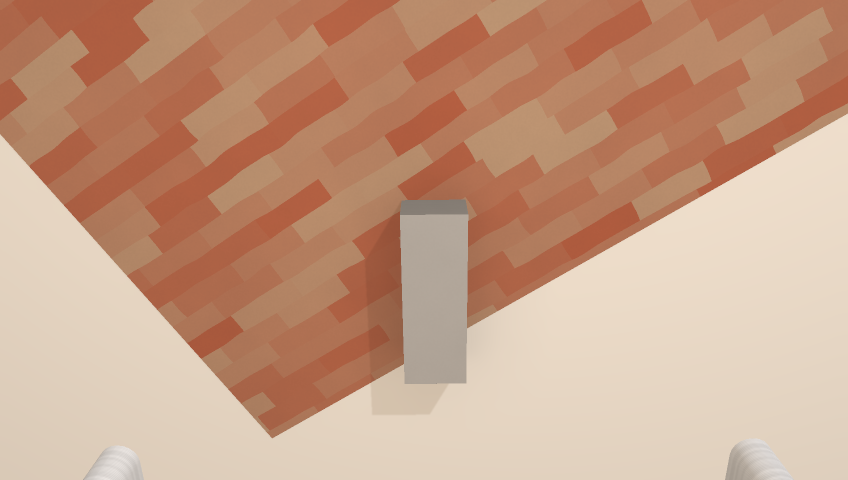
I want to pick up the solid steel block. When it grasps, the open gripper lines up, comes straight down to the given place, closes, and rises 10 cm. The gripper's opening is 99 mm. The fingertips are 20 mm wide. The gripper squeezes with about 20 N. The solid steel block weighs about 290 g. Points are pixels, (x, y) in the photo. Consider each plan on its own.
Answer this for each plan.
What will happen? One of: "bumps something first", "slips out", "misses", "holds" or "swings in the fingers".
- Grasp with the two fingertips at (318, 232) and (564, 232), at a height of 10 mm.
holds
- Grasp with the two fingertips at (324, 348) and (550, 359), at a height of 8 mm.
holds
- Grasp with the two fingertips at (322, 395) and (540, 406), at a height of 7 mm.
misses
